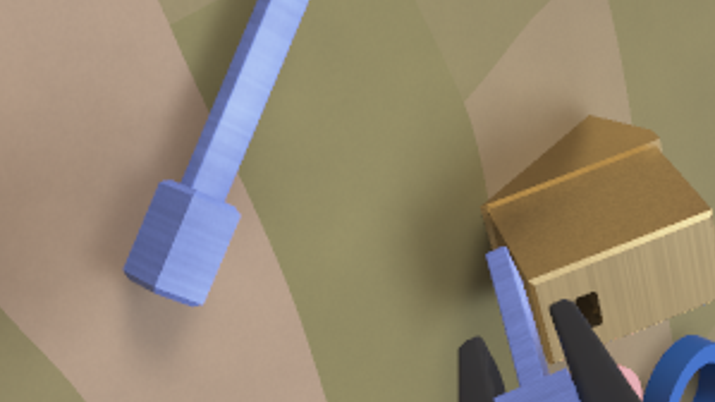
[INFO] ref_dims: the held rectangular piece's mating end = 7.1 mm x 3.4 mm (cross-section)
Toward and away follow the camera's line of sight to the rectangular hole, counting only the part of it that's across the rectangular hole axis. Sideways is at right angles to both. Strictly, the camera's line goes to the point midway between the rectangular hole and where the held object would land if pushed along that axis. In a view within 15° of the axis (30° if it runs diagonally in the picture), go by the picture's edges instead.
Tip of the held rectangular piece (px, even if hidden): [503, 267]
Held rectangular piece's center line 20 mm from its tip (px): [522, 335]
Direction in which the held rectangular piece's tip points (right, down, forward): [0.11, -0.49, 0.86]
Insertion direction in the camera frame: [-0.05, -0.53, 0.84]
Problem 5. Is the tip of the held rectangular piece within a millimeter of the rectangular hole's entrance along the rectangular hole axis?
No
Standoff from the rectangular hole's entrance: 22.1 mm
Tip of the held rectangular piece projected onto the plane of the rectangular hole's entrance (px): [465, 198]
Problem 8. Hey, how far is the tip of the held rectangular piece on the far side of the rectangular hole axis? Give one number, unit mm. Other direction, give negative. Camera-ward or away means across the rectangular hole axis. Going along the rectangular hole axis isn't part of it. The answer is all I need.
-35.1
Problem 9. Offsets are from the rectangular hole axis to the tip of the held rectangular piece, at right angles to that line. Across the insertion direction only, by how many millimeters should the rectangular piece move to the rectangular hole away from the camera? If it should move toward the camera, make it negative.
+35.1 mm
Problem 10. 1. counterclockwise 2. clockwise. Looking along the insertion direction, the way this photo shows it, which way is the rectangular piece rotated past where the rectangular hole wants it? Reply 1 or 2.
1
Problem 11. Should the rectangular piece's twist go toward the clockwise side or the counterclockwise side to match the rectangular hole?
clockwise
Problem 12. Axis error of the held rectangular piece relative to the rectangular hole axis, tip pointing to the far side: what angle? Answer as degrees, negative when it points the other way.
8
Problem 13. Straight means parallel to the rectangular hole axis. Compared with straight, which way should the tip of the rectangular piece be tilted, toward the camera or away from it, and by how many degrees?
Toward the camera, 8°
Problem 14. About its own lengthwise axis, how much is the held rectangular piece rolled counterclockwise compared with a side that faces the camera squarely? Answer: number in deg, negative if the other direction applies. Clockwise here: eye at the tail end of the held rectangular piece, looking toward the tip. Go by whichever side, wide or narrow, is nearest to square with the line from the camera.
8
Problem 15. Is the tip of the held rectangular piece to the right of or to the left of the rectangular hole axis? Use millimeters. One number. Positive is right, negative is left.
-8.7
